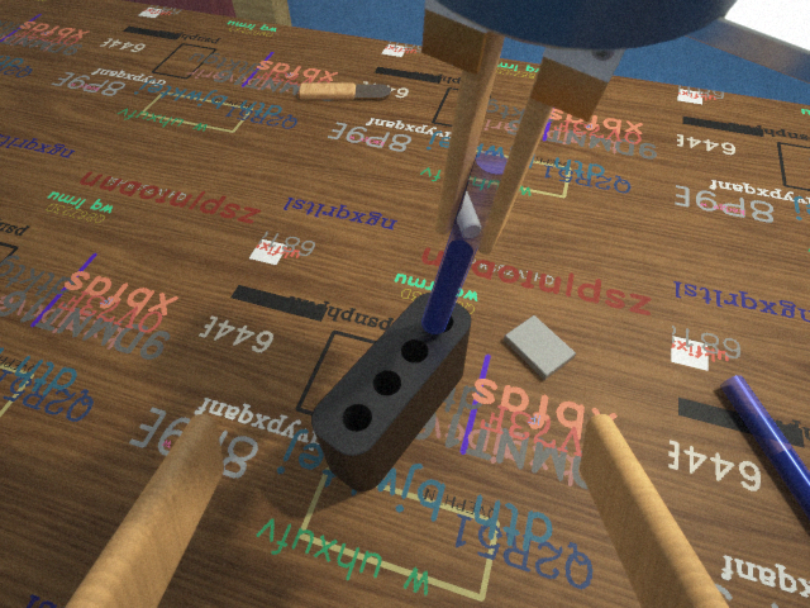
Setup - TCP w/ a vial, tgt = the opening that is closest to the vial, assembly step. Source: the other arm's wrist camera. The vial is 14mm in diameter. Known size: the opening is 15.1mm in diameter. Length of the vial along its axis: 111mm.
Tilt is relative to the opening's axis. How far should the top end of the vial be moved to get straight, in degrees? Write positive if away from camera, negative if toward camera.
-2°
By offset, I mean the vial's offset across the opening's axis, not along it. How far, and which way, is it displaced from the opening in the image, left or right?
3.9 mm left
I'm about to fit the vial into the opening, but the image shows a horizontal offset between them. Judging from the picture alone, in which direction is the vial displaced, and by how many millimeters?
Left, 3.9 mm.
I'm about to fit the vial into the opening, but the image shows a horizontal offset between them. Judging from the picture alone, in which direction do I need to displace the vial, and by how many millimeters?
Right, 3.9 mm.
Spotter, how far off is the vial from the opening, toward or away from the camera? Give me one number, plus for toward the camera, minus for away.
+6.0 mm
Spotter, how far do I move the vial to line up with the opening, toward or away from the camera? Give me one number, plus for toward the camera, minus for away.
-6.0 mm
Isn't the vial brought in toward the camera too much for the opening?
Yes
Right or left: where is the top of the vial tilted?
right
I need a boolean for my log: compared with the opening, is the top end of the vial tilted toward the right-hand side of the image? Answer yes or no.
yes
